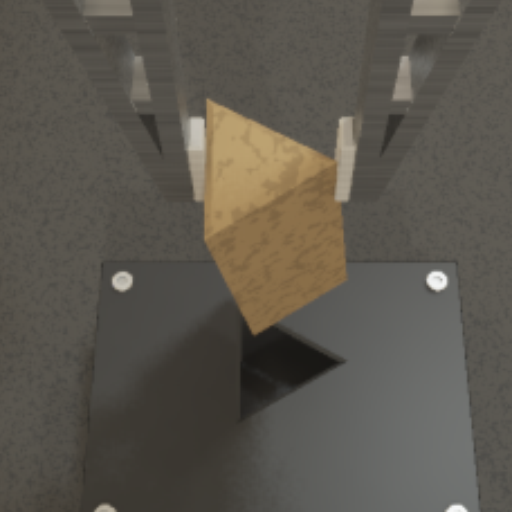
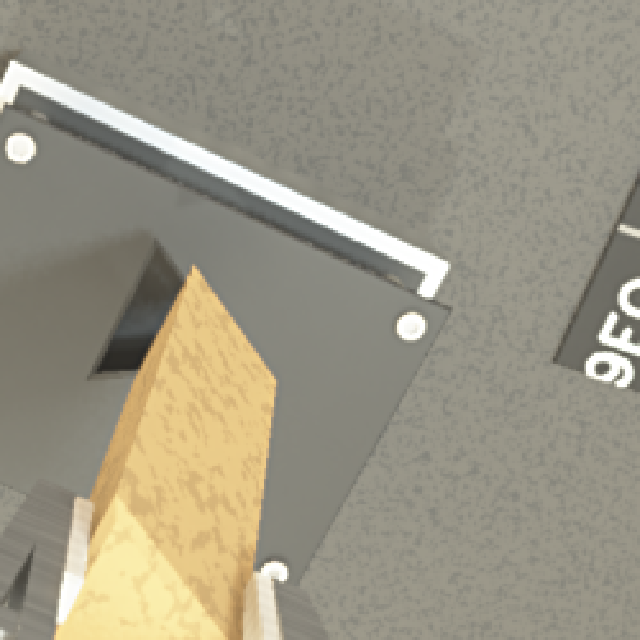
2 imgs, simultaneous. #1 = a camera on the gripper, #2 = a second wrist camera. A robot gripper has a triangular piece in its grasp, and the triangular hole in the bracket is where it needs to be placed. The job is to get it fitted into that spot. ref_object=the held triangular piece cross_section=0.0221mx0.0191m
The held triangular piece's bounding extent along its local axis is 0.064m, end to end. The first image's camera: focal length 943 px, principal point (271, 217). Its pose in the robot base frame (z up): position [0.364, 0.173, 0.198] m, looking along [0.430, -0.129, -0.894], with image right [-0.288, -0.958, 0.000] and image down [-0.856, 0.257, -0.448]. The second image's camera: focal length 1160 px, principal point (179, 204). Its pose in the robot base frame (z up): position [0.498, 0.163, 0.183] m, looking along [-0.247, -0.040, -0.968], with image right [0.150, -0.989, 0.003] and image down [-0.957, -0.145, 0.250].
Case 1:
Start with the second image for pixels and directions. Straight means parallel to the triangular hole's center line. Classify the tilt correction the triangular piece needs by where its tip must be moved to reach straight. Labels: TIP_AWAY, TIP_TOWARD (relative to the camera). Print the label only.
TIP_AWAY
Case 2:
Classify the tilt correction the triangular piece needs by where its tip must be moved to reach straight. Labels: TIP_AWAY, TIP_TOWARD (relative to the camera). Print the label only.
TIP_AWAY
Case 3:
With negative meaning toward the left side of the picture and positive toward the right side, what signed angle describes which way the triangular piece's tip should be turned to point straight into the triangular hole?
-8.0°
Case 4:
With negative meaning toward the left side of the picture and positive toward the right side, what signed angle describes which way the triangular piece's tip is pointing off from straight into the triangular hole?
+8.0°
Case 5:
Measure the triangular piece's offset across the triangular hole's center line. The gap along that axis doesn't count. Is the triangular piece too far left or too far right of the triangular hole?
right
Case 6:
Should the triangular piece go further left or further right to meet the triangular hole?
left
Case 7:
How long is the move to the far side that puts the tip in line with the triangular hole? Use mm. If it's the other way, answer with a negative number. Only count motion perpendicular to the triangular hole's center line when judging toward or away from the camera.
7.0
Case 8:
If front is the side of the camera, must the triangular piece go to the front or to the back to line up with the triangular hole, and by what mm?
To the back, 7.0 mm.
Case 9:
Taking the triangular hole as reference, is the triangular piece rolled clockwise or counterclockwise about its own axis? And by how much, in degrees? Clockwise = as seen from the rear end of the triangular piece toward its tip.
0.0°
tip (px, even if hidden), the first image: (285, 283)
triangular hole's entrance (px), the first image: (273, 360)
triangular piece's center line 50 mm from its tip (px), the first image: (258, 197)
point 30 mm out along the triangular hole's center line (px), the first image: (274, 313)
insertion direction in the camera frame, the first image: [0.00, 0.45, 0.89]
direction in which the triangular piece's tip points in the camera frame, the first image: [0.10, 0.34, 0.94]
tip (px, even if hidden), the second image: (201, 340)
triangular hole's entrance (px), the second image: (164, 329)
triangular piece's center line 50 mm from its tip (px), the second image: (149, 530)
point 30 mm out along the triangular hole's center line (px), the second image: (162, 401)
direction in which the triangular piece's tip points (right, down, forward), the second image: [0.14, -0.31, 0.94]
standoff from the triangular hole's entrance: 23.6 mm
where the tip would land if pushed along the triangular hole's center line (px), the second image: (198, 290)
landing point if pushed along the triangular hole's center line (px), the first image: (283, 323)
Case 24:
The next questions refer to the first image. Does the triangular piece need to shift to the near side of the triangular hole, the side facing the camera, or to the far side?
near
